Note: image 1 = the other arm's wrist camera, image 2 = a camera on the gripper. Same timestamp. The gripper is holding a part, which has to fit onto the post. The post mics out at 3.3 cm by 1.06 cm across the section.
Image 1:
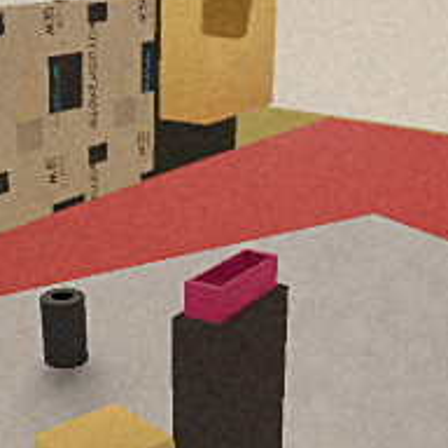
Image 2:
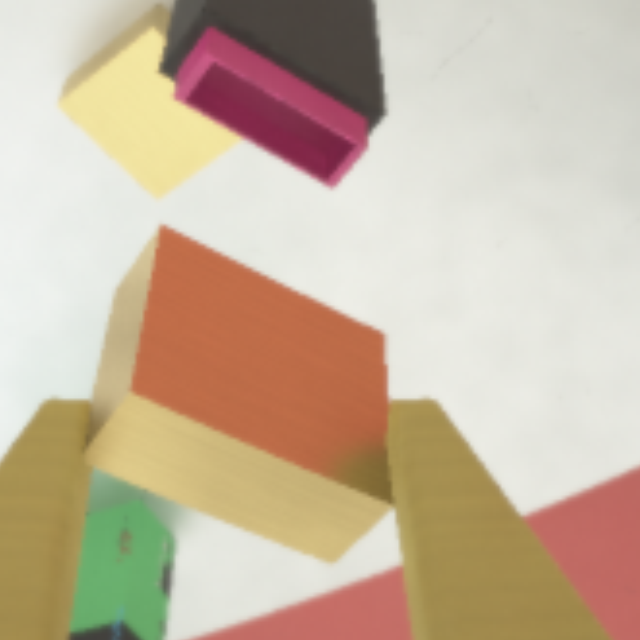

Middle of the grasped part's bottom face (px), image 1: [219, 110]
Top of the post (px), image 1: [233, 267]
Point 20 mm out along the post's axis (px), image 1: [234, 198]
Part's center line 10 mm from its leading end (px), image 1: [220, 73]
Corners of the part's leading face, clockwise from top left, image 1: [159, 118], [229, 98], [272, 103], [207, 124]
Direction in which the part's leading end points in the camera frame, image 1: [-0.05, 0.94, 0.34]
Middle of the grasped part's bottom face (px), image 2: [250, 311]
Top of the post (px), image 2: [271, 123]
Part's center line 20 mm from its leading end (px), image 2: [243, 410]
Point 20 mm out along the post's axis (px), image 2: [267, 189]
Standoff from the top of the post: 44 mm
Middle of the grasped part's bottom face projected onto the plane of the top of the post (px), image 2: [262, 147]
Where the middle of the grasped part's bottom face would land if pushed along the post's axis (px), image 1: [216, 265]
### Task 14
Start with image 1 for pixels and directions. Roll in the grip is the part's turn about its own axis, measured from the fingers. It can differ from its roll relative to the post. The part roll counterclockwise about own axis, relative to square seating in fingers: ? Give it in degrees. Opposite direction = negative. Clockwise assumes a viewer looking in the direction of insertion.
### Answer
-30
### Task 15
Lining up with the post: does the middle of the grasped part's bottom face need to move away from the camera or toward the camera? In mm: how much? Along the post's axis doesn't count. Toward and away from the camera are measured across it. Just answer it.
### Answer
Toward, 1 mm
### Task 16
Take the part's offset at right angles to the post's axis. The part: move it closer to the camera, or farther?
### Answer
Closer
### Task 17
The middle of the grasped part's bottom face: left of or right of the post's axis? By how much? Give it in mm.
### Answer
Left, 5 mm
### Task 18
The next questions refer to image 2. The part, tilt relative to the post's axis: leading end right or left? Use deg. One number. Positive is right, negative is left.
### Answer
0
